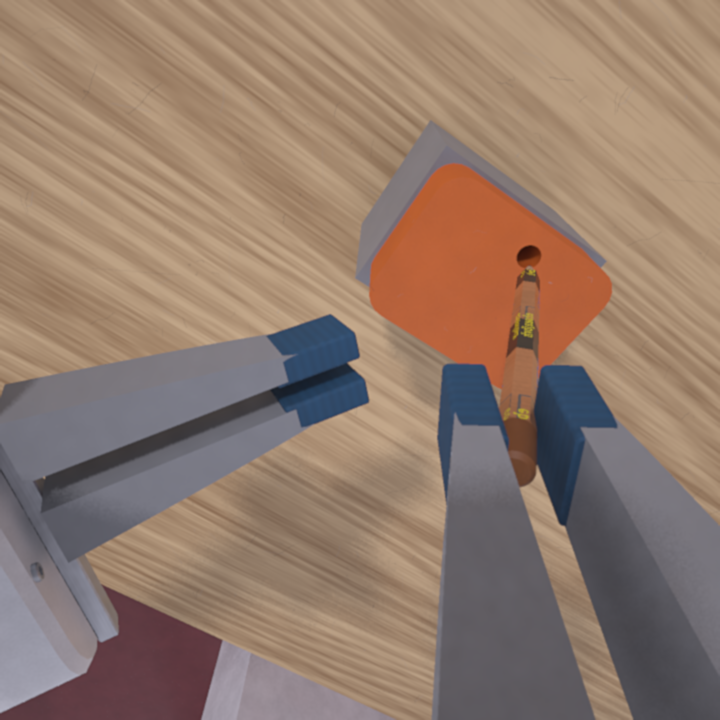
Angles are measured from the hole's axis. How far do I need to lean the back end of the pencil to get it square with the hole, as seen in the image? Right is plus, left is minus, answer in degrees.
14°

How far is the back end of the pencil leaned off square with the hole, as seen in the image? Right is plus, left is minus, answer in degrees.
-14°

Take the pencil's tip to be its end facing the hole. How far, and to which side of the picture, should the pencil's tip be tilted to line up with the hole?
14° to the left

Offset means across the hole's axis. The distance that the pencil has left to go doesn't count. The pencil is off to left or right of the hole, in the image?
Left

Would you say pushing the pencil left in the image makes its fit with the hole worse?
Yes

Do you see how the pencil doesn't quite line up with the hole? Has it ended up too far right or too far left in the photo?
It's ended up too far left.

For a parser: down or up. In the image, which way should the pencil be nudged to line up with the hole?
up

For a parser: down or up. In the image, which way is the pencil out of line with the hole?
down

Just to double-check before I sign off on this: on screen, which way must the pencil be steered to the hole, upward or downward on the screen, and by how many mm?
Upward, 0.8 mm

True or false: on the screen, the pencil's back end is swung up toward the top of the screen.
True
